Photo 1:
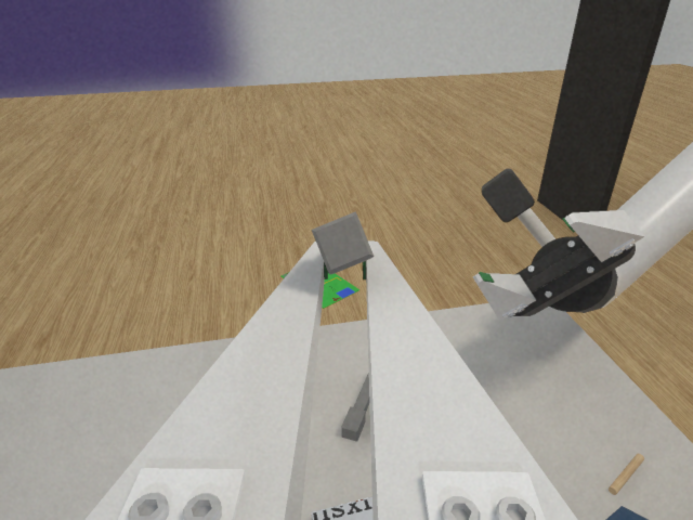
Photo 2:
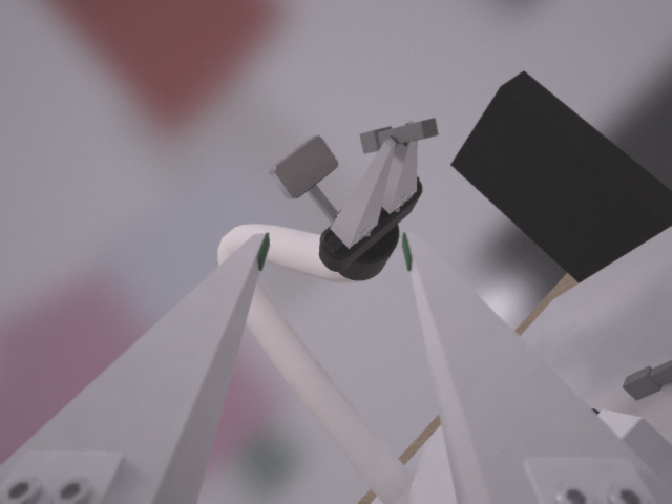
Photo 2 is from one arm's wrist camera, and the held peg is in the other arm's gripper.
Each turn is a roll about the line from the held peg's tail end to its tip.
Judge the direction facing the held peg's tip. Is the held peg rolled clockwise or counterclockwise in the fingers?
clockwise

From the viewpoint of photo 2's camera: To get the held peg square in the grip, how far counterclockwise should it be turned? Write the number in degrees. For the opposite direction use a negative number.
22
